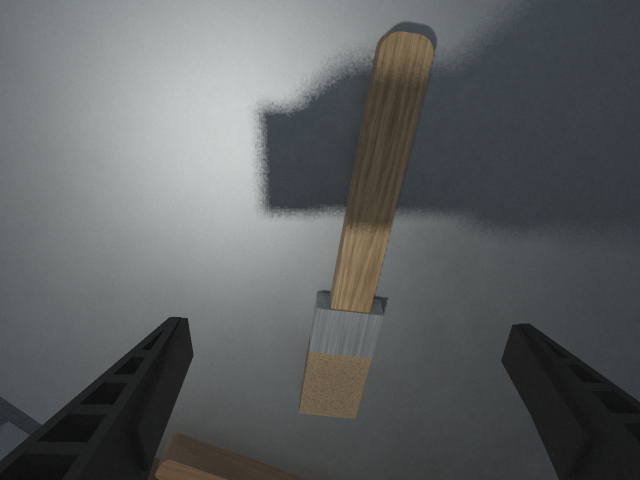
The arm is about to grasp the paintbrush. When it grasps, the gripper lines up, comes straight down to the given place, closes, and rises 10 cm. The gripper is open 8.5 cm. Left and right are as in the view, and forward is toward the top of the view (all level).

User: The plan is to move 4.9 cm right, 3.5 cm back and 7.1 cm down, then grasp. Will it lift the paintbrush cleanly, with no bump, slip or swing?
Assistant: No

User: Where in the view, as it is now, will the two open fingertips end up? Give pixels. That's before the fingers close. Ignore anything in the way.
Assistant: (350, 292) and (532, 296)

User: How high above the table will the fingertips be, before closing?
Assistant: 0.5 cm

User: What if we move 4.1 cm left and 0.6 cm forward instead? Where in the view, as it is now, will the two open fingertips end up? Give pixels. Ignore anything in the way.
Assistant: (31, 319) and (356, 326)
